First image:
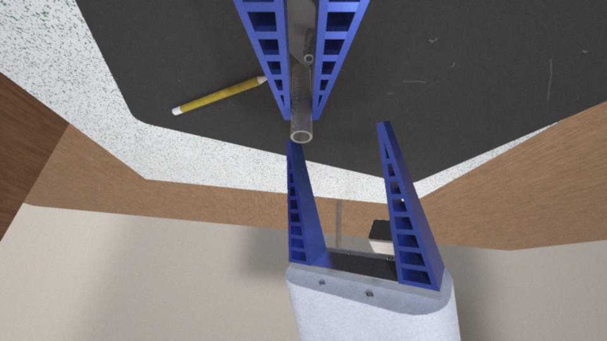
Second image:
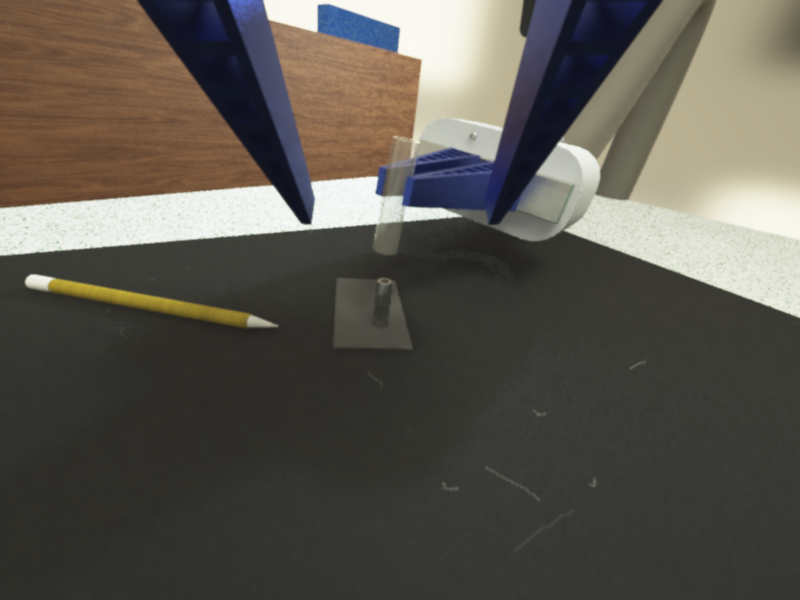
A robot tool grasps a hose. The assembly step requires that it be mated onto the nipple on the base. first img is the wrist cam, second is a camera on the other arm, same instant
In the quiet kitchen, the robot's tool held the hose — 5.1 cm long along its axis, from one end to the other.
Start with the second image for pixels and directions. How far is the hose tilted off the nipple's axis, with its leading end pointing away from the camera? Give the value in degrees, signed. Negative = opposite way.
+1
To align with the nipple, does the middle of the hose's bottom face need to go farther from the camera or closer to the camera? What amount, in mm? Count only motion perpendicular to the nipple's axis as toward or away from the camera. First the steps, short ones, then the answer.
The second image: leading end at [384, 250], nipple at [384, 281]
The first image: leading end at [301, 70], nipple at [309, 58]
Let g be the gap along the axis, d the offset away from the second image's camera, and s the offset to the right in the second image
s ≈ -1.6 mm
In the second image it looks 14.8 mm out along the axis: 0.9 g + 0.43 d = 14.8
In the first image it looks 7.0 mm out along the axis: 0.65 g - 0.59 d - 0.47 s = 7.0
Solving: g = 14.1 mm, d = 4.9 mm
Final answer: closer, 4.9 mm
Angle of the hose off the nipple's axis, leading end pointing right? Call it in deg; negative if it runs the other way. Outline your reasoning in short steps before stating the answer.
Leading end at [384, 250]
50 mm back along its center line: [406, 141]
If it were straight, that would be at [395, 139]
The difference has a component of 10.2 px right
At about 2.37 px/mm, that's 10.2 / 2.37 = 4.3 mm
Its tail end leans asin(4.3 / 50) = 5° that way, so its leading end points left
Final answer: -5
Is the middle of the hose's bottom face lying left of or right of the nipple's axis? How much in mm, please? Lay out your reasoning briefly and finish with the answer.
Leading end at [384, 250], nipple at [384, 281]
Gap along the axis ≈ 14.1 mm
Pushed straight on, it lands at [382, 276]
Its miss has a component of 3.1 px left
Scale that way ≈ 2.01 px/mm
Offset = 3.1 / 2.01 = 1.5 mm
Final answer: left, 1.5 mm
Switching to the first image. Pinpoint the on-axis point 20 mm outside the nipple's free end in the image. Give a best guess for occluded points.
[307, 81]
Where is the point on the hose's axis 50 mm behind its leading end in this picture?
[301, 135]
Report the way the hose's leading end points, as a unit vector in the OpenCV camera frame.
[0.00, -0.89, 0.46]
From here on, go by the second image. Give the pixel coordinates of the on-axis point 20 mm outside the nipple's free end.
[388, 242]
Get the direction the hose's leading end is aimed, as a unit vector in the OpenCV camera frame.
[-0.20, 0.86, 0.47]
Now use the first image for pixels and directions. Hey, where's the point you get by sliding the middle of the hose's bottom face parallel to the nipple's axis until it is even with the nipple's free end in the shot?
[303, 54]
